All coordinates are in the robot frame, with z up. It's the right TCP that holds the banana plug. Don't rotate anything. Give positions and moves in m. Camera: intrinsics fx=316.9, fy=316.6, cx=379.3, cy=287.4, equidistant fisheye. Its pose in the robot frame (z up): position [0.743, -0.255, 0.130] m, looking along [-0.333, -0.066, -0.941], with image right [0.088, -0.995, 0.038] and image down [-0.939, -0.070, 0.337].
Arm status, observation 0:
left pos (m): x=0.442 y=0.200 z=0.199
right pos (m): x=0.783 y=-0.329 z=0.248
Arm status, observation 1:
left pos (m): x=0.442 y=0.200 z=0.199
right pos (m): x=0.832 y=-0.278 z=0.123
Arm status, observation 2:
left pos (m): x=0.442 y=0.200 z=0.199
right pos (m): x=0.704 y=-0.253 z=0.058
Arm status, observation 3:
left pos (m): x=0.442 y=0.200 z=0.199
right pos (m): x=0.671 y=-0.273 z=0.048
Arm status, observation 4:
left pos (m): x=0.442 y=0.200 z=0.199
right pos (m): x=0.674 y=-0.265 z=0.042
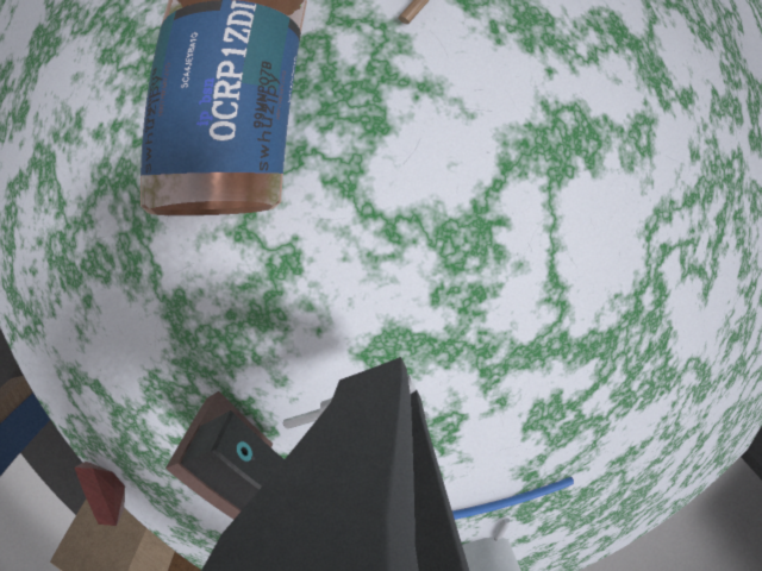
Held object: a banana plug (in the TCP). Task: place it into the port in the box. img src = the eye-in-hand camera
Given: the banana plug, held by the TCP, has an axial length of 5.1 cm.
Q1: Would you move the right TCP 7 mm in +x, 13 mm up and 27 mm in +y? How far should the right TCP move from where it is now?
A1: x=0.007 y=0.027 z=0.013
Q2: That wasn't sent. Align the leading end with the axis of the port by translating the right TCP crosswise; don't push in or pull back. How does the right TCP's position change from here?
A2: x=-0.004 y=-0.003 z=-0.001
